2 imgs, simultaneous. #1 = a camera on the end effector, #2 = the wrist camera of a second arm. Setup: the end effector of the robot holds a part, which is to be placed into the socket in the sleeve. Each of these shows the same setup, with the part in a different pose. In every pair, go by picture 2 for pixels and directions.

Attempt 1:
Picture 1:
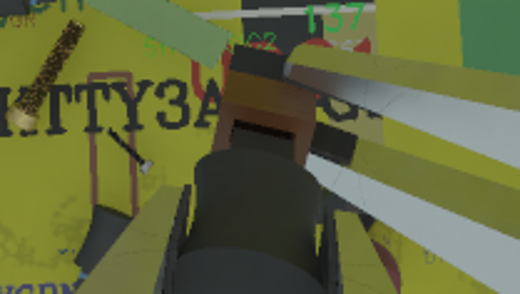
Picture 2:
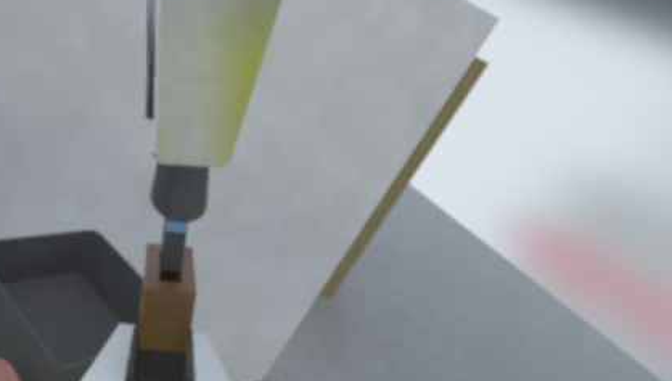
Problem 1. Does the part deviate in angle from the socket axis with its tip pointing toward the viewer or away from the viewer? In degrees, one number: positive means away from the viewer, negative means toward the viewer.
0.0
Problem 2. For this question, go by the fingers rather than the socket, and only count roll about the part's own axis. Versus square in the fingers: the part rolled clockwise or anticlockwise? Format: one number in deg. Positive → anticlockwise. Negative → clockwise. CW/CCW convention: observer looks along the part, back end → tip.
-5.4
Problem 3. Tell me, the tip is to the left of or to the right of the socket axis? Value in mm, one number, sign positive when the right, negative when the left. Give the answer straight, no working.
0
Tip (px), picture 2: (171, 256)
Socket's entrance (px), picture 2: (170, 266)
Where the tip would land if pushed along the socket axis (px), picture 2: (169, 266)
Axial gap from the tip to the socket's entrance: 2 mm

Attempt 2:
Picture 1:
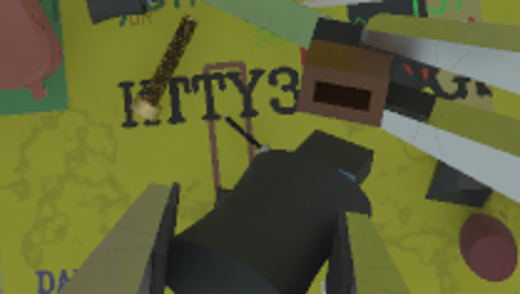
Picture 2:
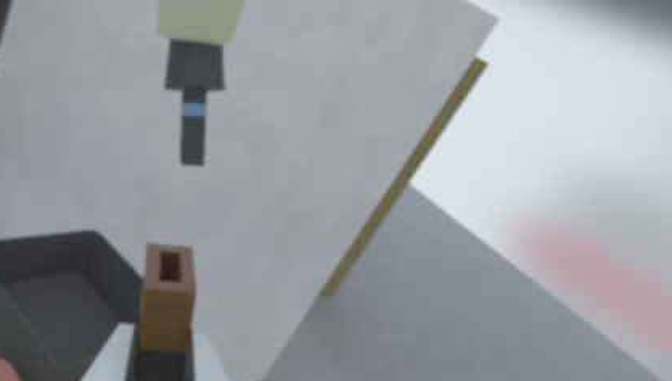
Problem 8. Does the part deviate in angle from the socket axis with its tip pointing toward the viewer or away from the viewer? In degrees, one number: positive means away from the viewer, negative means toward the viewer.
-17.6
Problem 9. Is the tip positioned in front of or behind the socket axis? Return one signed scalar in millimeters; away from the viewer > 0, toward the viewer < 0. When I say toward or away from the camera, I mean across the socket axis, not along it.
-2
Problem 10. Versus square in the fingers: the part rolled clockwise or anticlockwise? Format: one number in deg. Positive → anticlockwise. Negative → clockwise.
0.4
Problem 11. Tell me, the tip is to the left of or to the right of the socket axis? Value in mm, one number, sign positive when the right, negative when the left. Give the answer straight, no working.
1
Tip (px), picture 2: (191, 163)
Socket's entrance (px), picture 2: (170, 266)
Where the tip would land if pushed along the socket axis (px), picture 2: (176, 272)
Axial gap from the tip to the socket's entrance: 26 mm

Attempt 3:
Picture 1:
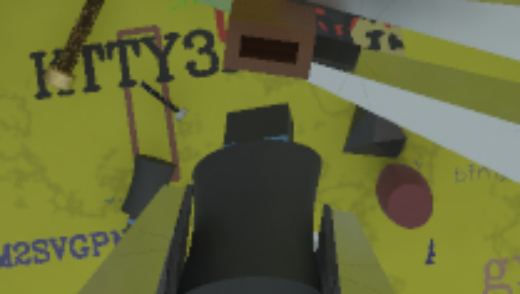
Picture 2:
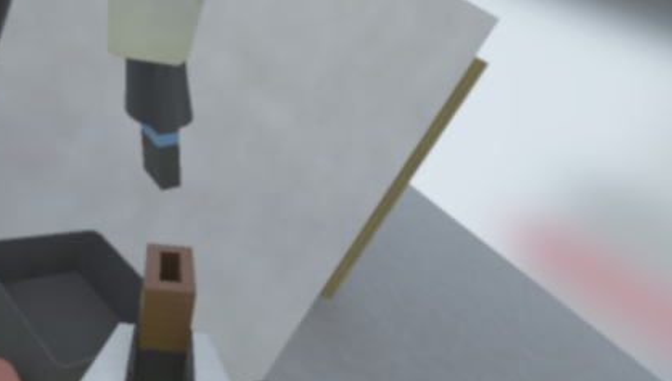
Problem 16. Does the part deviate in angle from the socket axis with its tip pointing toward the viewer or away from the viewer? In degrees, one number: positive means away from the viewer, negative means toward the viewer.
2.0
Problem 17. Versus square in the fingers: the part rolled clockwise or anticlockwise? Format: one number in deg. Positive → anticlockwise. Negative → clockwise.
19.9
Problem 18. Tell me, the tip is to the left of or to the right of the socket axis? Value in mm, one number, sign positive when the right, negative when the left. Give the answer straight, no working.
-4
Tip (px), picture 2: (161, 178)
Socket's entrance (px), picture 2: (170, 266)
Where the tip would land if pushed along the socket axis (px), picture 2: (151, 264)
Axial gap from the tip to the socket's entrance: 21 mm

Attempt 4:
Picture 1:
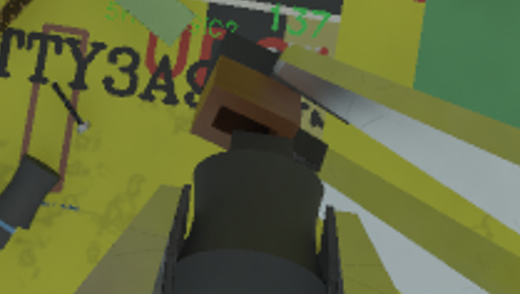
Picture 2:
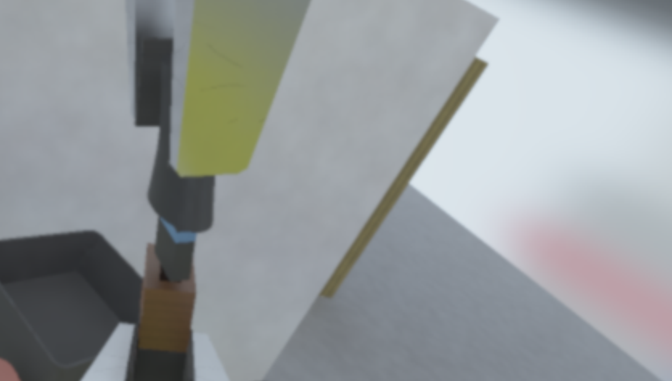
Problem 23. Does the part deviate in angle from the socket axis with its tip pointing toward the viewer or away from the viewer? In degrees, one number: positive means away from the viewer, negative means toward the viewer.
0.0
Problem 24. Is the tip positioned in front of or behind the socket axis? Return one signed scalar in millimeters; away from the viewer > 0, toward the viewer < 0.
-4
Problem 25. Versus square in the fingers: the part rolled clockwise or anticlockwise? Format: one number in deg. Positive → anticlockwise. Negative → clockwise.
0.0
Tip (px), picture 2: (171, 266)
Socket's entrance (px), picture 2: (170, 266)
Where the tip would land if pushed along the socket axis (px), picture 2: (169, 276)
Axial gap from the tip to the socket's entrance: 2 mm
